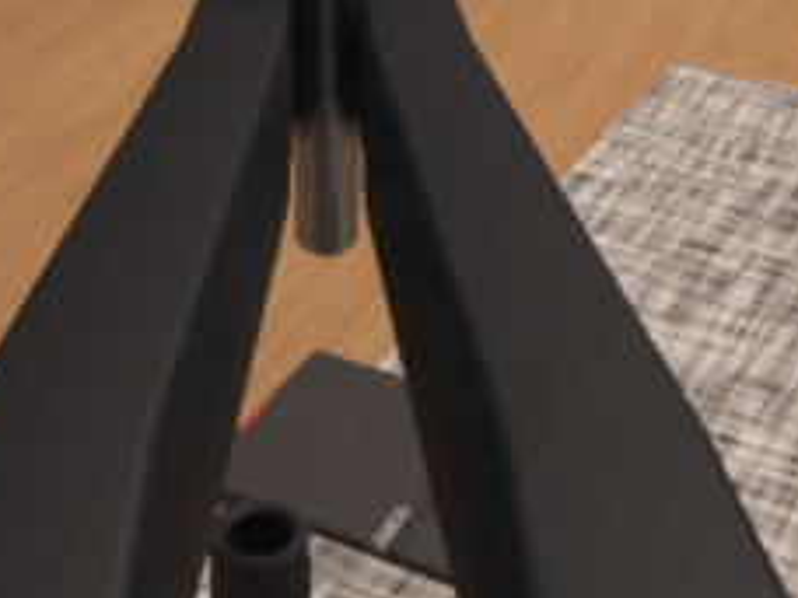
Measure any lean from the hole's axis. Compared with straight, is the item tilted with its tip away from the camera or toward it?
It's tilted with its tip away from the camera.
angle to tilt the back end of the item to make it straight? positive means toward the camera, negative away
-3°
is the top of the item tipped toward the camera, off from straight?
yes
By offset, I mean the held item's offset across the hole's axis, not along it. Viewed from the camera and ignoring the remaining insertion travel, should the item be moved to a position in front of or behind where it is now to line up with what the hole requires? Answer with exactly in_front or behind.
in_front
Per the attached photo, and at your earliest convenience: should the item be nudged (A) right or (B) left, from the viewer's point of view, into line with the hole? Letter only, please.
B
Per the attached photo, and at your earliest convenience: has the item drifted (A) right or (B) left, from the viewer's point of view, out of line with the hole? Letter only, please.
A
